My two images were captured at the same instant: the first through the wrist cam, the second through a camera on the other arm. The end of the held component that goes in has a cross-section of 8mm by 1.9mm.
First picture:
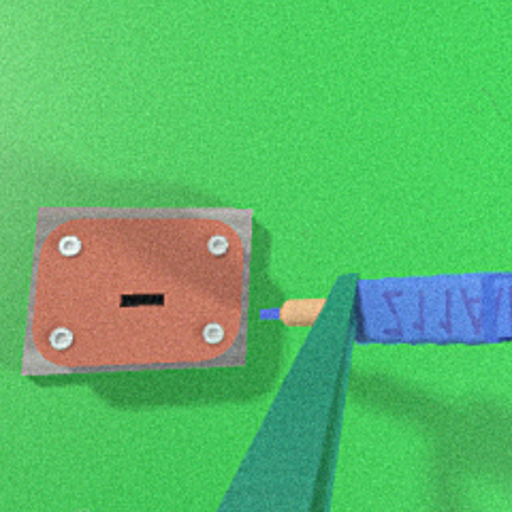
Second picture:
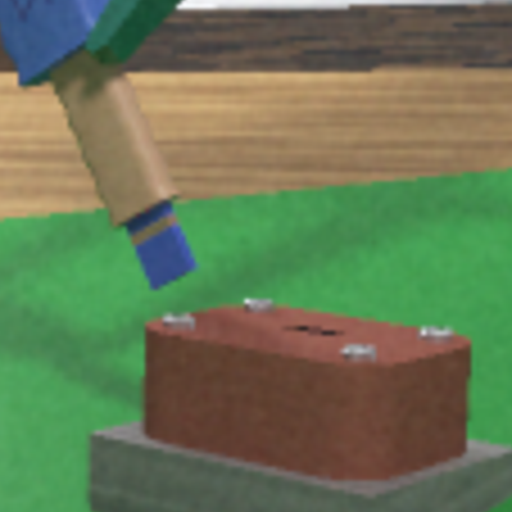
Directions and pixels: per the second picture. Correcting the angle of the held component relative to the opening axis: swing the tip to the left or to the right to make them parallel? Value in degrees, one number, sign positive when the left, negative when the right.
25
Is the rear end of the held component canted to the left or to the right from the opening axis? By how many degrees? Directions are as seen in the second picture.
Left, 25 degrees
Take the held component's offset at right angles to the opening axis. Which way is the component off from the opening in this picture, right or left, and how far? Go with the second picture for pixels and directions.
Left, 19.5 mm
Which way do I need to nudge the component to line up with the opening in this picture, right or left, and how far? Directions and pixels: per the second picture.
Right, 19.5 mm
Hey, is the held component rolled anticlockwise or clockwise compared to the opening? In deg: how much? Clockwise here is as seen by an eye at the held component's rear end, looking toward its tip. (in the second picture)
0 degrees
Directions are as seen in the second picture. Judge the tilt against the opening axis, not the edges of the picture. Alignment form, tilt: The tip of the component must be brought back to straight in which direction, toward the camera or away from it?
The tip must be brought back 16° away from the camera.
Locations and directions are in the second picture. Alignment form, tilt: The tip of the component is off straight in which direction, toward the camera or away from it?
The tip is off straight by 16° toward the camera.
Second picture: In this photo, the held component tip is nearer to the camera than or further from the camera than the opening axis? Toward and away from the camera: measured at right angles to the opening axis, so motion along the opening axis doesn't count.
Further
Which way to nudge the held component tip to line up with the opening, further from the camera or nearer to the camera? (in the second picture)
Nearer
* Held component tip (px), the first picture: (275, 313)
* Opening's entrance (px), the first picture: (142, 300)
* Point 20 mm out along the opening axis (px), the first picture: (140, 305)
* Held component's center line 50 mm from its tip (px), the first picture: (448, 308)
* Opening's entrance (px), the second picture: (314, 330)
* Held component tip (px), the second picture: (175, 279)
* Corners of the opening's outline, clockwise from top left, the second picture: (282, 327), (293, 325), (346, 333), (335, 336)
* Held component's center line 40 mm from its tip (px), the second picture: (68, 29)
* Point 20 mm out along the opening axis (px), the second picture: (319, 182)
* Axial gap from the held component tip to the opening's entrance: 3.3 mm
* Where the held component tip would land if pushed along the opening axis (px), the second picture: (174, 302)
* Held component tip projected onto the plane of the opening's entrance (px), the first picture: (273, 312)
